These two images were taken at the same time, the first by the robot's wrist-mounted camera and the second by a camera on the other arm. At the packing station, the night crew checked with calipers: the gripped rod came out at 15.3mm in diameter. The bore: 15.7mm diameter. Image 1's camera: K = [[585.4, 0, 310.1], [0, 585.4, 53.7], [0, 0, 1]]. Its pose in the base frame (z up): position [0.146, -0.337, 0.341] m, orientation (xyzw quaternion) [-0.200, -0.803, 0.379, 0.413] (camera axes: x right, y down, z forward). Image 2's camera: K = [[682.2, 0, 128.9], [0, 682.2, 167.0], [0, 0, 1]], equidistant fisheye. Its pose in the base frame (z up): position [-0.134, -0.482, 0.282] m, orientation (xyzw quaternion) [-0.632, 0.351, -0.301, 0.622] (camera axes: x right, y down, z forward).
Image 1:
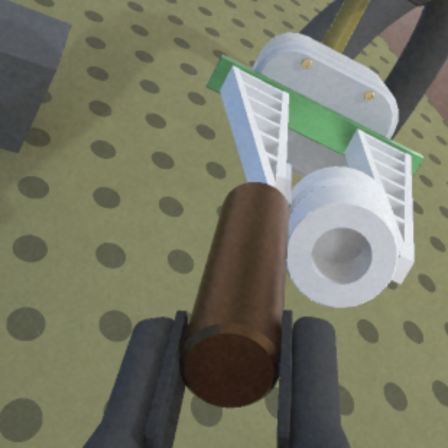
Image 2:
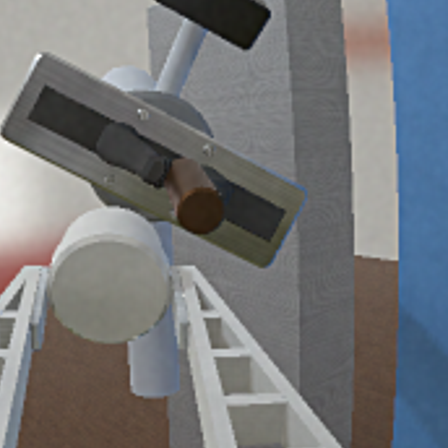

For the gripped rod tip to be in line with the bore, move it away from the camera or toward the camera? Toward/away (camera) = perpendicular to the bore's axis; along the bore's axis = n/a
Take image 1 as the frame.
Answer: away
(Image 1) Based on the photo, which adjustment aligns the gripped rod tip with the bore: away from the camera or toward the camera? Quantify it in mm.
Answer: 18.8 mm away
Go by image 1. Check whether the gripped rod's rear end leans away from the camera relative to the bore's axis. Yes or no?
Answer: yes
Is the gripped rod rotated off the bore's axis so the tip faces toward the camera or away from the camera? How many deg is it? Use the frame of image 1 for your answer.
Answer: 6 deg toward
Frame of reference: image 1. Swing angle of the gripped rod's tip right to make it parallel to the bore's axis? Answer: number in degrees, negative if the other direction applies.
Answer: 0
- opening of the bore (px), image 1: (341, 256)
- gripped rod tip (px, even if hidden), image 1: (256, 210)
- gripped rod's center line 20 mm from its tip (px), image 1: (247, 263)
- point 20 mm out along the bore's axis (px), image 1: (347, 300)
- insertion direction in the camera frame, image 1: [-0.01, -0.15, 0.99]
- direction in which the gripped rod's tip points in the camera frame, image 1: [0.00, -0.25, 0.97]
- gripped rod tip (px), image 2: (201, 212)
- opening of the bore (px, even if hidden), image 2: (111, 254)
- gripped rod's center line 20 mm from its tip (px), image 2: (193, 195)
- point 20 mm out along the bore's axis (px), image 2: (113, 227)
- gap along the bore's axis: 15.2 mm
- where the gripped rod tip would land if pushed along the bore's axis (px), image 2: (207, 231)
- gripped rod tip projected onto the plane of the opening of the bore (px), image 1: (261, 185)
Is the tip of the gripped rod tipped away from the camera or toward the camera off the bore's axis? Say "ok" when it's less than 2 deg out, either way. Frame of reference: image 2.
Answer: toward
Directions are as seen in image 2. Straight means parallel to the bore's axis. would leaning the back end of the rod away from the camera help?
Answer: no
